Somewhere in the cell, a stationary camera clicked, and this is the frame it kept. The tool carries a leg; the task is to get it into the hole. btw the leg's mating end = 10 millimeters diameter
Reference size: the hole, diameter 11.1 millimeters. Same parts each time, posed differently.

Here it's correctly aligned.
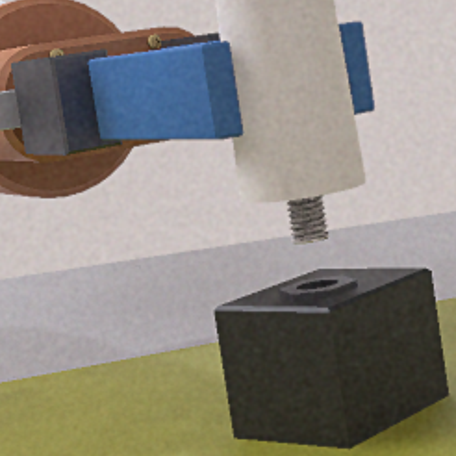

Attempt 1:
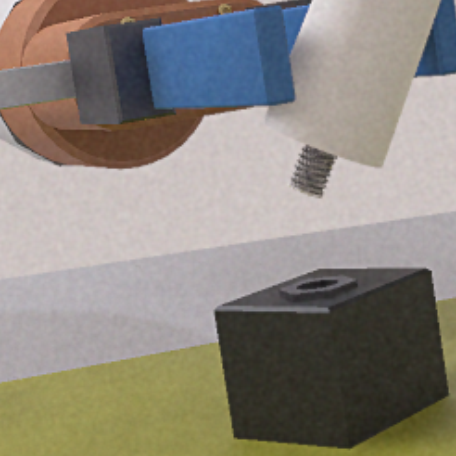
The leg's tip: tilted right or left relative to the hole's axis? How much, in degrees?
29° left
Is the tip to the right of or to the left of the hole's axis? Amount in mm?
0.3 mm right
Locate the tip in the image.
[304, 191]

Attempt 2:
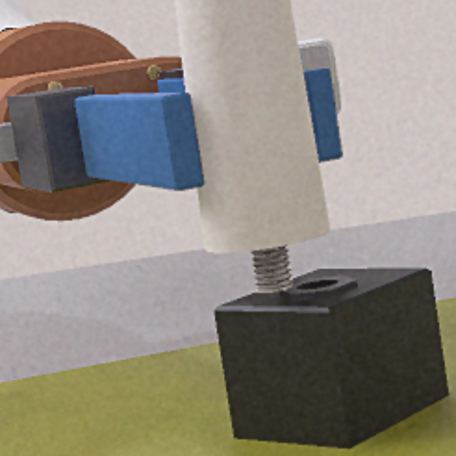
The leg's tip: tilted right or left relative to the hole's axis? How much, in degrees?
0°
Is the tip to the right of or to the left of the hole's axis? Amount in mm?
10.9 mm left
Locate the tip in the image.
[275, 289]

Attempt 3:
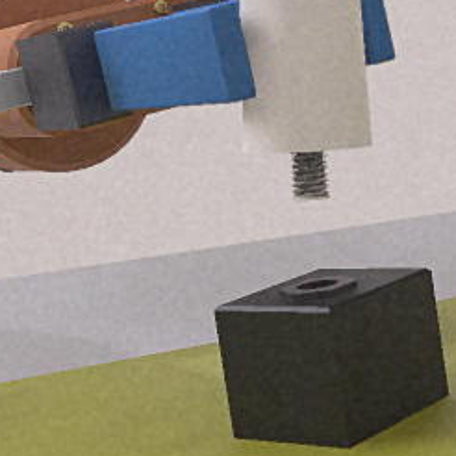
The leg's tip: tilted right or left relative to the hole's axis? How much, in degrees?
5° left
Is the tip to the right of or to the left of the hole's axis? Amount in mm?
1.6 mm right
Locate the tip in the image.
[311, 198]
